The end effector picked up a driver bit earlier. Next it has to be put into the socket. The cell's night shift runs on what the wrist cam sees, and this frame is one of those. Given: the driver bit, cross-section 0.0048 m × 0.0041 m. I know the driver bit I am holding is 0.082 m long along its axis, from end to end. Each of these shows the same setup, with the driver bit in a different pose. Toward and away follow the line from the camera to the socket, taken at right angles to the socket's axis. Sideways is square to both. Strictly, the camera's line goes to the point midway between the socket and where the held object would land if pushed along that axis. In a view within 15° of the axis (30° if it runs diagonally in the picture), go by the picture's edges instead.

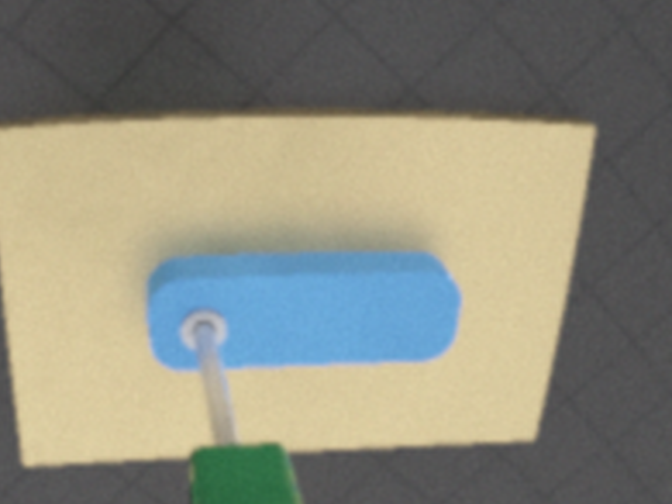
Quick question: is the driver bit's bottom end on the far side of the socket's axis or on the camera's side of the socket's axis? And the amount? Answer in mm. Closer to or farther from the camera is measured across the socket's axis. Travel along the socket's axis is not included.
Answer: 0.0 mm

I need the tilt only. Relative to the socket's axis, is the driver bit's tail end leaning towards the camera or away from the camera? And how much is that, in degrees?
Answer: 0 deg
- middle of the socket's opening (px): (203, 331)
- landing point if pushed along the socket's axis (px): (203, 331)

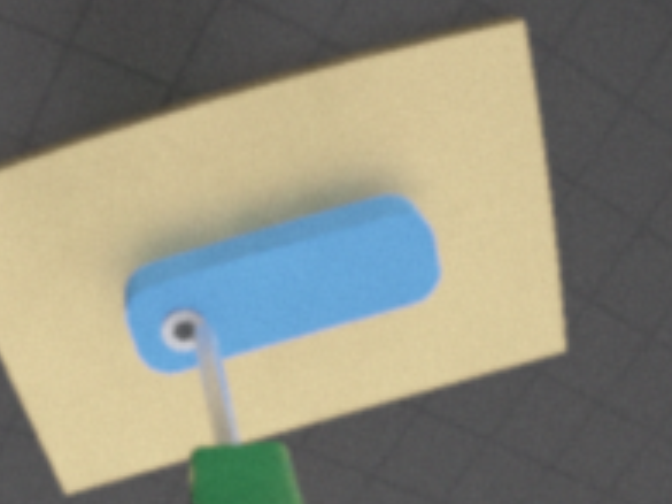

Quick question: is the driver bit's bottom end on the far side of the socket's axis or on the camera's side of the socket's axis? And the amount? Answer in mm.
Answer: 0.3 mm to the camera's side

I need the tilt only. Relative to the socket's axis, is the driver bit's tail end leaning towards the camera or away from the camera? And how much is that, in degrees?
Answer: 0 deg
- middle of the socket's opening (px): (184, 331)
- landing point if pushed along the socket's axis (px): (202, 326)

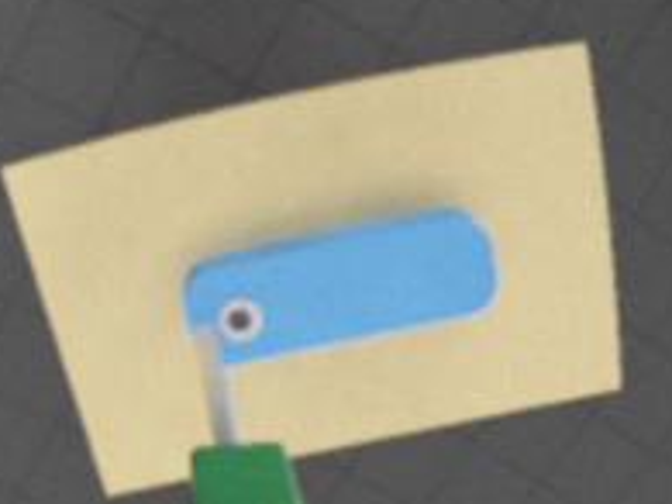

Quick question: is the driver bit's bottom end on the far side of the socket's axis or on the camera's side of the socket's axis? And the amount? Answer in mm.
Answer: 0.6 mm to the far side

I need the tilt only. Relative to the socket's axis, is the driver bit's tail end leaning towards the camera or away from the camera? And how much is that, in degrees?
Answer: 9 deg away
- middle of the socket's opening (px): (240, 320)
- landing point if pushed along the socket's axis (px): (203, 325)

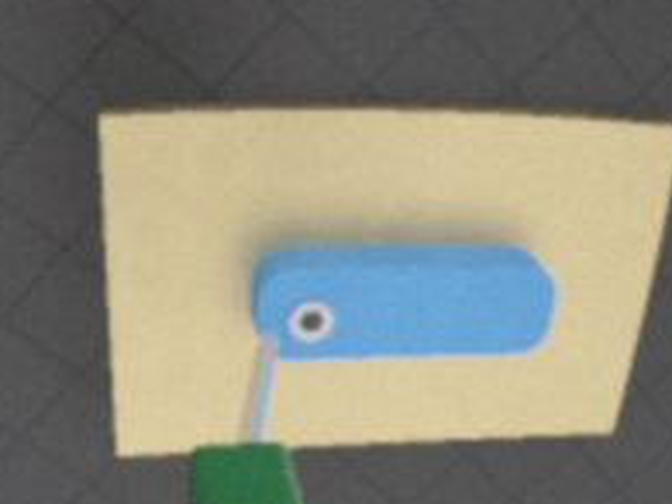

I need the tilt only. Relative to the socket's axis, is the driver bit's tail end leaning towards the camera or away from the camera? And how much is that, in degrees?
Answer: 6 deg towards
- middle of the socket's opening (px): (311, 321)
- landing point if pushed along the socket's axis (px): (267, 334)

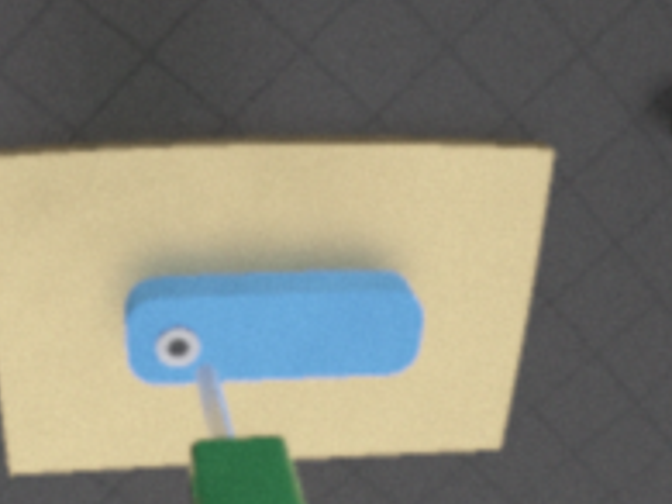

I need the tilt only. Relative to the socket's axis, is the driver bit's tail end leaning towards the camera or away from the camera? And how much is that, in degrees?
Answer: 8 deg towards
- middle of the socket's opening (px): (178, 348)
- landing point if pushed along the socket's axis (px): (201, 347)

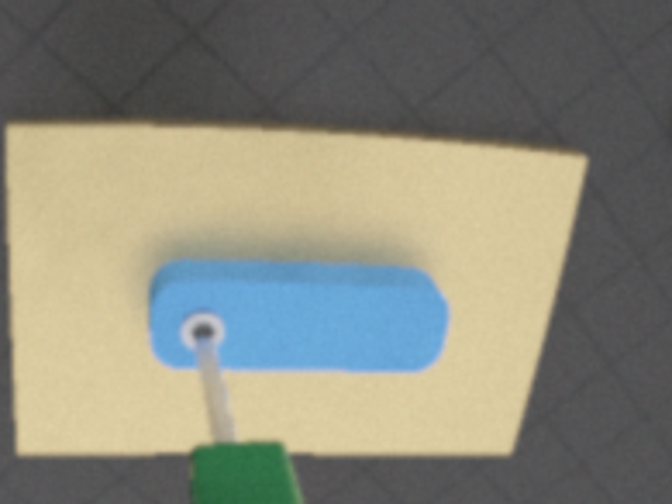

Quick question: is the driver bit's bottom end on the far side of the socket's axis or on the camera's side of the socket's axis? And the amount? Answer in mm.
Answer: 1.3 mm to the camera's side

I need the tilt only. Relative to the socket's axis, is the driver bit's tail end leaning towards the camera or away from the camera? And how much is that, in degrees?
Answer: 3 deg towards
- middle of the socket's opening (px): (203, 332)
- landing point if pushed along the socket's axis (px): (201, 327)

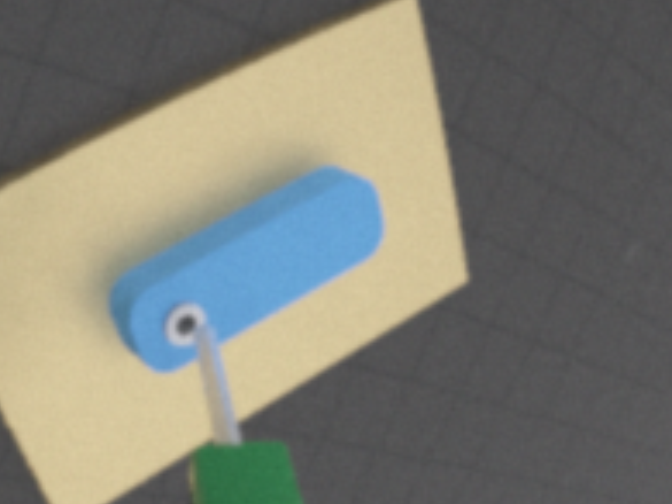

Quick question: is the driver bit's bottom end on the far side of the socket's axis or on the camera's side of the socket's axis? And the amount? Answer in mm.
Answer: 1.3 mm to the camera's side

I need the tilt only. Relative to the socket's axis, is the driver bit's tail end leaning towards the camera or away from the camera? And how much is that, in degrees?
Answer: 15 deg towards
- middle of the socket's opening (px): (186, 325)
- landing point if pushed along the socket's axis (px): (185, 318)

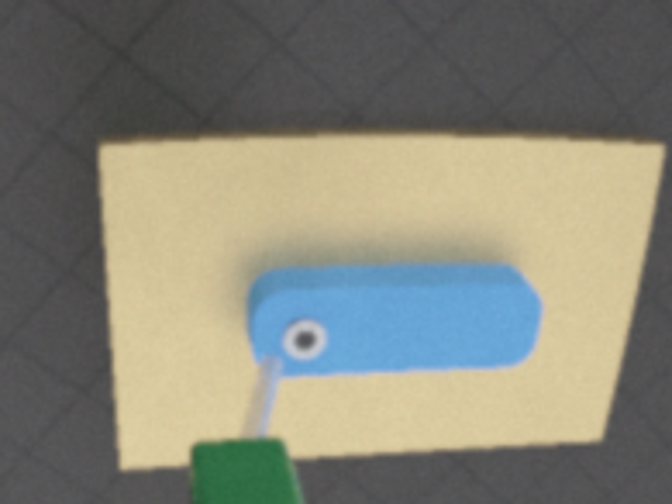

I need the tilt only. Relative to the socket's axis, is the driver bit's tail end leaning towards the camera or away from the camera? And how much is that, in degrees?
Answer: 11 deg towards
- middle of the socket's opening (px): (305, 340)
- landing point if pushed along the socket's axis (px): (265, 343)
